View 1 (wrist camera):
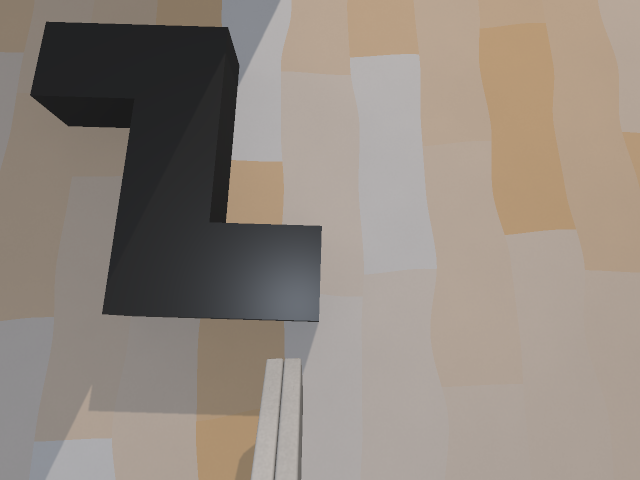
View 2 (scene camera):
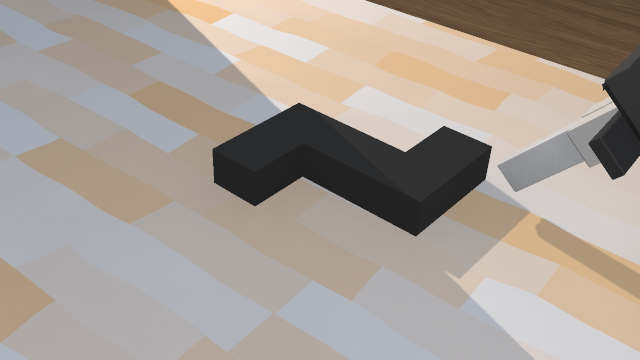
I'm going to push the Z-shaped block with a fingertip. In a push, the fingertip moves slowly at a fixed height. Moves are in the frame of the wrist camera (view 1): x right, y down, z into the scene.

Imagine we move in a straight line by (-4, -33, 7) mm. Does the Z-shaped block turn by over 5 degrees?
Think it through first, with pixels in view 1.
The push goes from (285, 375) to (275, 264).
In view 1, it goes mostly up.
The center of mass is at (181, 170). Projected to the push's height, it's at (176, 164).
The push's line passes right of the center of mass.
Pushing up, right of the center of mass, turns it counterclockwise.
Answer: Yes.
